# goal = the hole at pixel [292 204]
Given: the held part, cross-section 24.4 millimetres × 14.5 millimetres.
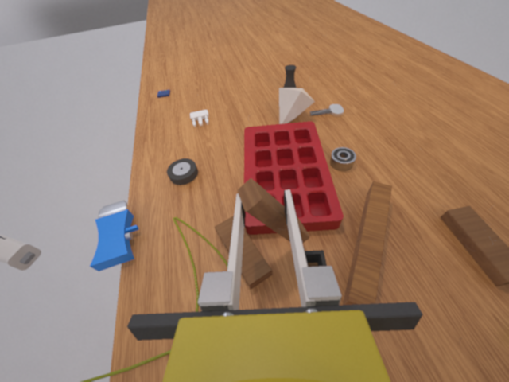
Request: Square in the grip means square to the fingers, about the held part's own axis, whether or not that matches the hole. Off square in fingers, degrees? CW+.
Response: -20°

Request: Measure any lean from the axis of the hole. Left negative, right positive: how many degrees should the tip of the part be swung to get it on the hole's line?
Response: -31°

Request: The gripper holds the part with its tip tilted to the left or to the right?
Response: The tip is tilted to the right.

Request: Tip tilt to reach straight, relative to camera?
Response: 8° toward the camera.

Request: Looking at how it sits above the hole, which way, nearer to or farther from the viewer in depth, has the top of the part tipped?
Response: Toward the viewer

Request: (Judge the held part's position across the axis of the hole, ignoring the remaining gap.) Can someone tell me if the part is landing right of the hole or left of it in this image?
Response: It's landing right of it.

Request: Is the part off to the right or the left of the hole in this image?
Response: The right

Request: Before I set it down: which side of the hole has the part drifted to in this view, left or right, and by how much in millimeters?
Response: Right, 6.8 millimeters

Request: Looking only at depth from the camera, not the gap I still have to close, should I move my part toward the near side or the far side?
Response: Toward the far side.

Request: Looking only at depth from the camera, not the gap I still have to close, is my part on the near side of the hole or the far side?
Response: It's on the near side.

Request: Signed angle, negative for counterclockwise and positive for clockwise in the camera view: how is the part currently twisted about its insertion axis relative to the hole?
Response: -20°

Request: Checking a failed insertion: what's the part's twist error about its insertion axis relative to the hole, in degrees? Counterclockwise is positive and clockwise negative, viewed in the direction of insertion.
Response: 20°
